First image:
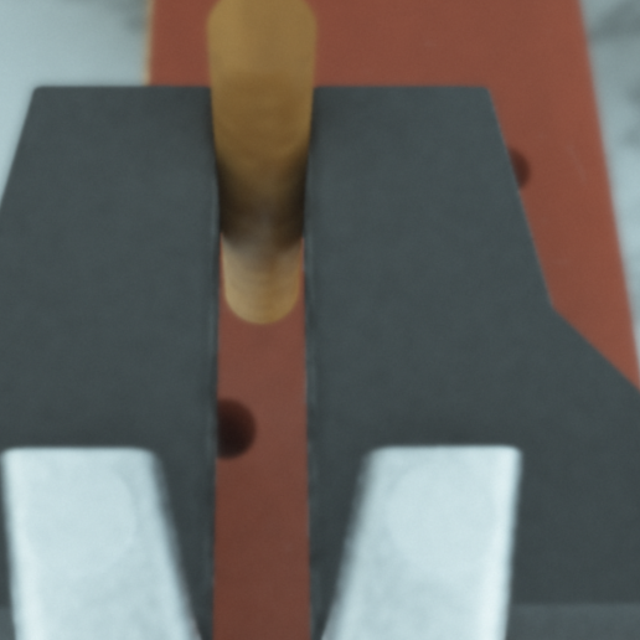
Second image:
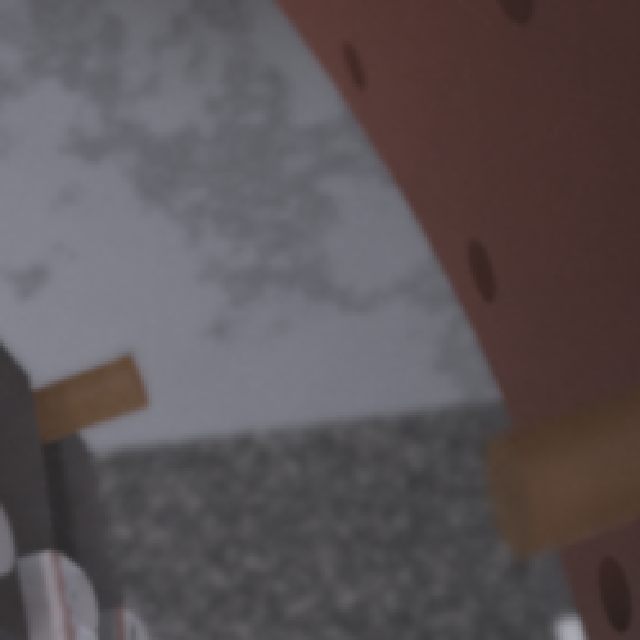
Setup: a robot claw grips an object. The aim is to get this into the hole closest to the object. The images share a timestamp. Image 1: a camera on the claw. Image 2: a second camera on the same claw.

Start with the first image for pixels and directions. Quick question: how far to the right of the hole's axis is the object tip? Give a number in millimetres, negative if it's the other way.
0
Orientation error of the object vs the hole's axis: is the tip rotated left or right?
Right
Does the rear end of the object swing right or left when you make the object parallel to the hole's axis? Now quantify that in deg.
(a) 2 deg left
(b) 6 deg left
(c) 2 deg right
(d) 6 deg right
d
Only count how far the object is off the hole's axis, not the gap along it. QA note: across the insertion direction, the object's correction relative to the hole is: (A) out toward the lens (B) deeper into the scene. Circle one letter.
B
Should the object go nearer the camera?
No
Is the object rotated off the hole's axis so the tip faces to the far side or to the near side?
Far side
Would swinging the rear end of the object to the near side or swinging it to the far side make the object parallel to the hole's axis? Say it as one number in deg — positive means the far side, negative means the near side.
2
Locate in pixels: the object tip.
(261,289)
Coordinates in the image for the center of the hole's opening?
(225,428)
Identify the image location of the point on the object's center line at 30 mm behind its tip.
(261,30)
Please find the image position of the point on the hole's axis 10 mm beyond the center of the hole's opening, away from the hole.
(235,393)
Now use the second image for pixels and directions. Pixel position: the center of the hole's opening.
(481,271)
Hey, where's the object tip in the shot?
(139,380)
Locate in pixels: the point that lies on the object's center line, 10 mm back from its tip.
(38,416)
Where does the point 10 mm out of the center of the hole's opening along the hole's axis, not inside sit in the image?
(385,300)
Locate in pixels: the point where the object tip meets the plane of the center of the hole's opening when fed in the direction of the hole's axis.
(484,278)
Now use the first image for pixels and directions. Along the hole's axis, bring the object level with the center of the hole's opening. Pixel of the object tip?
(222,435)
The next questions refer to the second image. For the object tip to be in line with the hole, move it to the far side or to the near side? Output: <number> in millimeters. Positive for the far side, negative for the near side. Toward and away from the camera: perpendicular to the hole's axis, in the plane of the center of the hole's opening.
0
